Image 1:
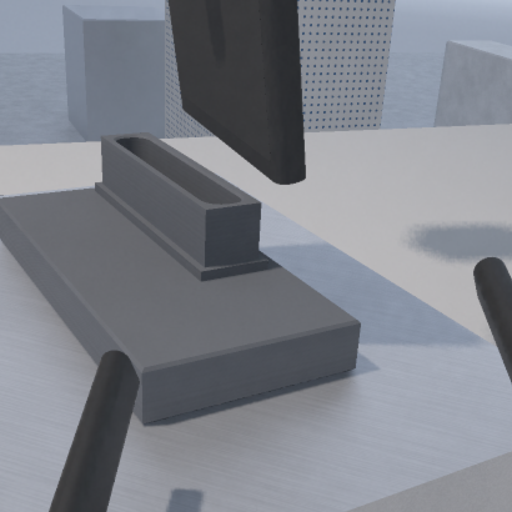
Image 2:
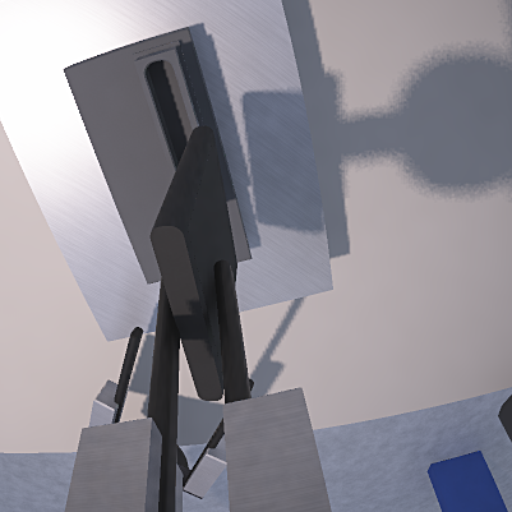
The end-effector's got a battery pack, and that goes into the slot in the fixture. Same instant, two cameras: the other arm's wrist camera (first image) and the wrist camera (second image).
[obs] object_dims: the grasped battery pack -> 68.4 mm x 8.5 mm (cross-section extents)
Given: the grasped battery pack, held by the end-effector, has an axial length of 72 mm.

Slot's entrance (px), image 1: (173, 165)
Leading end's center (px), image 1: (238, 139)
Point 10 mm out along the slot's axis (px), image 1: (173, 132)
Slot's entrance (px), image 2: (181, 142)
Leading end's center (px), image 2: (216, 204)
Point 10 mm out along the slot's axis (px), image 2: (181, 149)
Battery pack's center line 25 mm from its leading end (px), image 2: (210, 237)
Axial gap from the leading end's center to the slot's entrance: 14 mm
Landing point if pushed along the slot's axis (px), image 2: (214, 191)
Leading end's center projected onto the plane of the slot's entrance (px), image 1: (236, 188)

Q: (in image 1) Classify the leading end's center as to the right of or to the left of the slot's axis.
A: Right

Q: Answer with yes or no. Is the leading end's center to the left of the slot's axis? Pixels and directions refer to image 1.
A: No

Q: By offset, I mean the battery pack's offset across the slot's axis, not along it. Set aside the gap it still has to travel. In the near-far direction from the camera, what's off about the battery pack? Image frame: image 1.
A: It's too near the camera.

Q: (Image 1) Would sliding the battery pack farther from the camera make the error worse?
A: No

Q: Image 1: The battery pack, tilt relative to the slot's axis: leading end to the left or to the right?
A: Right

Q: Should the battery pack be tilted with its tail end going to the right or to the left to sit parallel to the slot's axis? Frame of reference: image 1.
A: Right

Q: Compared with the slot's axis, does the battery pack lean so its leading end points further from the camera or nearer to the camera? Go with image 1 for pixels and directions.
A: Further

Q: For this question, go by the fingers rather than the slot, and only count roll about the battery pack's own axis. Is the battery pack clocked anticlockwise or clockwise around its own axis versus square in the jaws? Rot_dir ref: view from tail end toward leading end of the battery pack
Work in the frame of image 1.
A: Clockwise

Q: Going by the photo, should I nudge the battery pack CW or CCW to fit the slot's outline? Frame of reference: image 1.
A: Nudge it 5° CCW.

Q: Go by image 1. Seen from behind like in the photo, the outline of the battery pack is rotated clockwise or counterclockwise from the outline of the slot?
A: clockwise

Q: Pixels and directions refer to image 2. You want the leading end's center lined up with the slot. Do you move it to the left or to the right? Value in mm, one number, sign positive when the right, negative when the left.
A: -12

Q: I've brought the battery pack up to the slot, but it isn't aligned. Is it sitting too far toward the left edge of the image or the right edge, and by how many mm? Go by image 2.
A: The right edge, 12 mm
